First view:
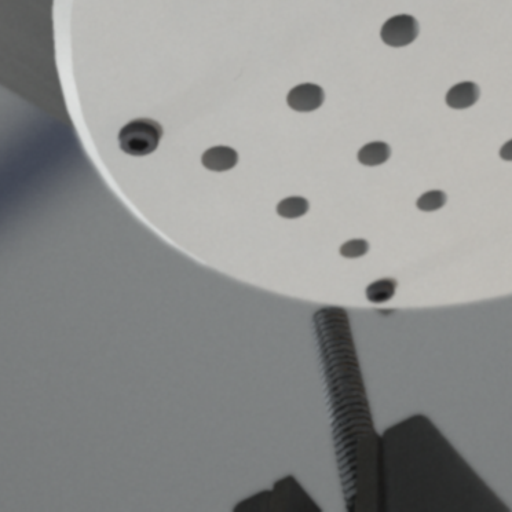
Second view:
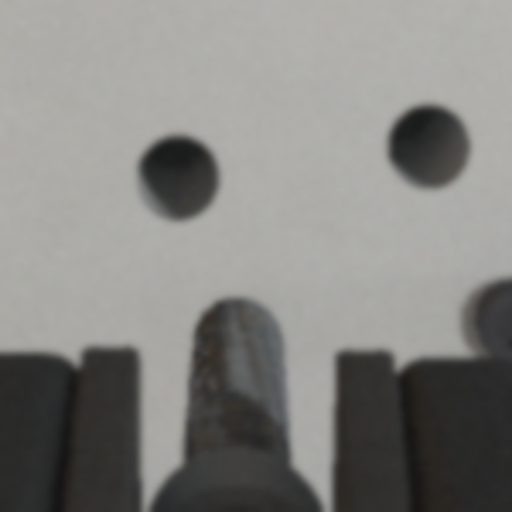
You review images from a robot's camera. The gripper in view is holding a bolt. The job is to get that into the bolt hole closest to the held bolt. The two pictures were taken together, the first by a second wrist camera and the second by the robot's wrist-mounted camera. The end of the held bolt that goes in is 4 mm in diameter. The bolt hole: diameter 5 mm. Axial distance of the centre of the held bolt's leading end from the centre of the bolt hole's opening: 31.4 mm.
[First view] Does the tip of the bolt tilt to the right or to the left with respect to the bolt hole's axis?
Left

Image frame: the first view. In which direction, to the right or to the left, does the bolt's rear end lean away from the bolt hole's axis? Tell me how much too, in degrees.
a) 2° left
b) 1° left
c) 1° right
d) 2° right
d

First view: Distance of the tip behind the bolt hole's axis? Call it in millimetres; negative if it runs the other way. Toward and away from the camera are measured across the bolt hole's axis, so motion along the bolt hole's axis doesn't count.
1

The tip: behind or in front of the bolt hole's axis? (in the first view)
Behind

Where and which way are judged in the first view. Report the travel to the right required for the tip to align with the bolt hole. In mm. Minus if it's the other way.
2

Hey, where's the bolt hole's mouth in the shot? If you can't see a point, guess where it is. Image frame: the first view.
[306, 97]

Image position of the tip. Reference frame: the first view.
[328, 317]

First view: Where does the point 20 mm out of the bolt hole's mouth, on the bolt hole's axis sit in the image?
[329, 219]

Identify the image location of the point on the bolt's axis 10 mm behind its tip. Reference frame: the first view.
[348, 409]

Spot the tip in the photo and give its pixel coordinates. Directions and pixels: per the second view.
[237, 341]

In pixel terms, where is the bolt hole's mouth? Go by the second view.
[177, 178]

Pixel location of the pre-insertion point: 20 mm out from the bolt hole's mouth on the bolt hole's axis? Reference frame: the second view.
[183, 270]

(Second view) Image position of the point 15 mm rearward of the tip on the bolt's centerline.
[236, 480]

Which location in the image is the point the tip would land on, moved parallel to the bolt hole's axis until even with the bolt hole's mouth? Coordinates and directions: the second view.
[214, 177]

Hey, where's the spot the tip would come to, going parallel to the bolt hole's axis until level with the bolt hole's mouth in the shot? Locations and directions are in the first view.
[292, 106]
